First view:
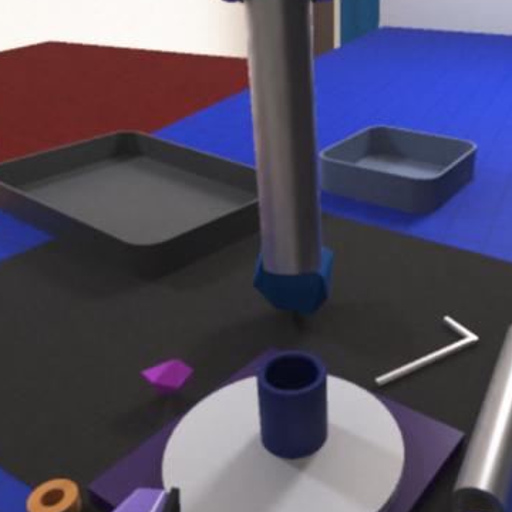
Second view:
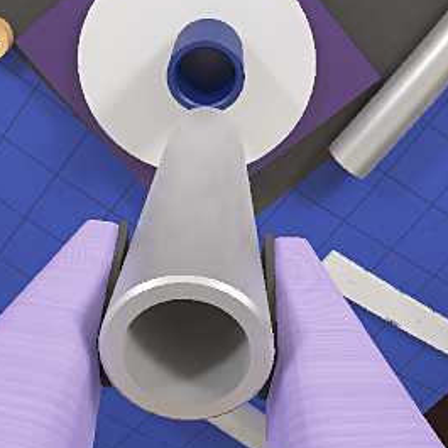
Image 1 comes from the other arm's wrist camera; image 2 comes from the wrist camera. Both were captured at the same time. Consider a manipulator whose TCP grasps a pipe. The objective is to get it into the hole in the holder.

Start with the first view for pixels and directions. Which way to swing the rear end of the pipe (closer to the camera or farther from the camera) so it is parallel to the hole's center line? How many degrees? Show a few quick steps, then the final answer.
If it were straight, the pipe would be seen about 61° from end-on
It's seen about 72° from end-on
Its rear end leans 72 - 61 = 11° farther from the camera, so its tip points closer to the camera
So: closer, 11 degrees

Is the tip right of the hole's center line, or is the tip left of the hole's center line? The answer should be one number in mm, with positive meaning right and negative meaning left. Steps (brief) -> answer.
Tip at [293, 264], hole at [291, 371]
Gap along the axis ≈ 54.5 mm
Pushed straight in, it lands at [297, 375]
Its miss has a component of 5.7 px right
Scale that way ≈ 2.33 px/mm
Offset = 5.7 / 2.33 = 2.4 mm
So: 2.4

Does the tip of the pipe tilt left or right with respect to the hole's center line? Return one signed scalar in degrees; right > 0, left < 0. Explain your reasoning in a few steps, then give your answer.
Tip at [293, 264]
50 mm back along its center line: [285, 135]
If it were straight, that would be at [289, 141]
The difference has a component of 3.2 px left
At about 2.78 px/mm, that's 3.2 / 2.78 = 1.2 mm
Its rear end leans asin(1.2 / 50) = 1° that way, so its tip points right
So: 1

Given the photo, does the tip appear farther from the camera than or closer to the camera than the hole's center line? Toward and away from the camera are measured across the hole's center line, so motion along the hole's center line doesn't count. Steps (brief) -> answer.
The first view: tip at [293, 264], hole at [291, 371]
The second view: tip at [205, 142], hole at [205, 77]
Let g be the gap along the axis, d the offset away from the first view's camera, and s the offset to the right in the first view
s ≈ 2.4 mm
In the first view it looks 40.7 mm out along the axis: 0.78 g + 0.62 d = 40.7
In the second view it looks 20.4 mm out along the axis: 0.32 g - 0.95 d + 0.07 s = 20.4
Solving: g = 54.5 mm, d = -2.9 mm
So: closer

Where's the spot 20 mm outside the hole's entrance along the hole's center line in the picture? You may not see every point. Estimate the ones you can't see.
[290, 333]

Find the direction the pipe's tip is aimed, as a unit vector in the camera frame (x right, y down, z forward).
[0.03, 0.96, 0.28]

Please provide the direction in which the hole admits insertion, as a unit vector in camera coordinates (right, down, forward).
[-0.02, 0.89, 0.46]

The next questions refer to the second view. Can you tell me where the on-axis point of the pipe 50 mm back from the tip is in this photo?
[201, 186]

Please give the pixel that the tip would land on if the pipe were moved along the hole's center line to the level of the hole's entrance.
[210, 86]
